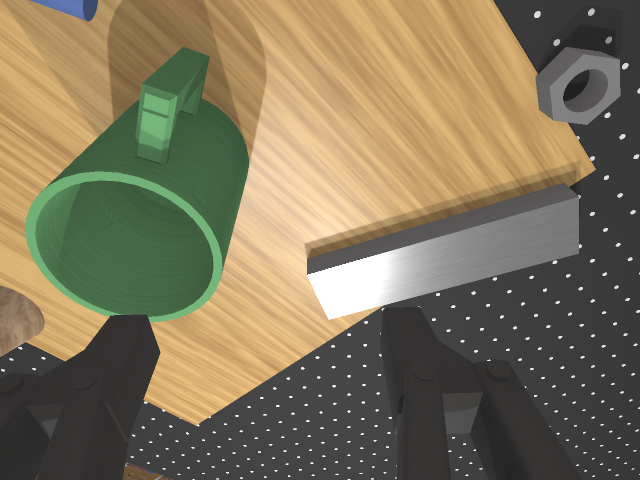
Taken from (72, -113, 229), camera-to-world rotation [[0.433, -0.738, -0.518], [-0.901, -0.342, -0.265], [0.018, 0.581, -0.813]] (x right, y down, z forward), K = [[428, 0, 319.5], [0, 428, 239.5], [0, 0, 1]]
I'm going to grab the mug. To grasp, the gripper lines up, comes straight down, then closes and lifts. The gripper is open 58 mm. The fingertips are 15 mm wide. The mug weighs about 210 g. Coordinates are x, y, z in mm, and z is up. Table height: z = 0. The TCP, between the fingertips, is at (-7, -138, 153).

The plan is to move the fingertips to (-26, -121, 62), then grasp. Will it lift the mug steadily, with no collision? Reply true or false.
true
